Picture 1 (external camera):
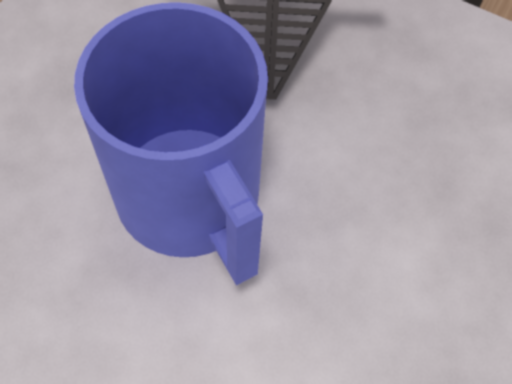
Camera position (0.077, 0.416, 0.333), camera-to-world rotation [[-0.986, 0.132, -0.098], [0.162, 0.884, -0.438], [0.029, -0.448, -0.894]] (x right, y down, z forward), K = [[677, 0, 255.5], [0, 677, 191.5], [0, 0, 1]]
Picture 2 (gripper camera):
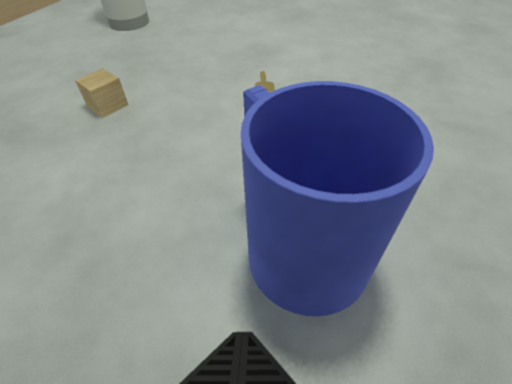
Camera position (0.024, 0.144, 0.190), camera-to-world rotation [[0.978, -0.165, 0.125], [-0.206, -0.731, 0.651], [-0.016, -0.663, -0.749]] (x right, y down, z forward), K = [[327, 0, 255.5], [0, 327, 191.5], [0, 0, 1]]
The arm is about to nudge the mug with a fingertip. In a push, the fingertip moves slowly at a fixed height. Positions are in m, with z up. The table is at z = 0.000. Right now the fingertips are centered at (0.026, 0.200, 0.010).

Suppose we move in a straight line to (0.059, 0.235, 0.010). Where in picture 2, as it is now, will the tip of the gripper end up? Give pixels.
(285, 271)

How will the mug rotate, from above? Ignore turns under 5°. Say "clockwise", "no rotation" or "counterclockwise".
no rotation
